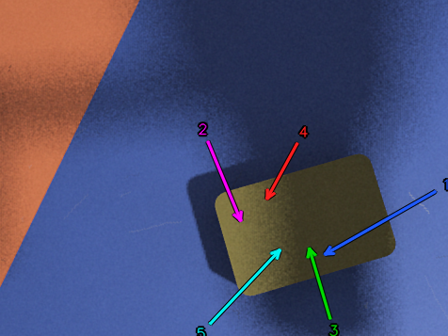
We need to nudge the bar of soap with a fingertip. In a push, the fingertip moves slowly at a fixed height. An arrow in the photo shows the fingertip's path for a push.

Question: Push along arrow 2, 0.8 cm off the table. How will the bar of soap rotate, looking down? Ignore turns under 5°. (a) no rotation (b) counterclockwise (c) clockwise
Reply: b

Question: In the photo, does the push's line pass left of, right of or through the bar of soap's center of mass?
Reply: Left of it

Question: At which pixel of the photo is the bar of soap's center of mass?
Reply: [302, 223]

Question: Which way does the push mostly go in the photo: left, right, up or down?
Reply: down
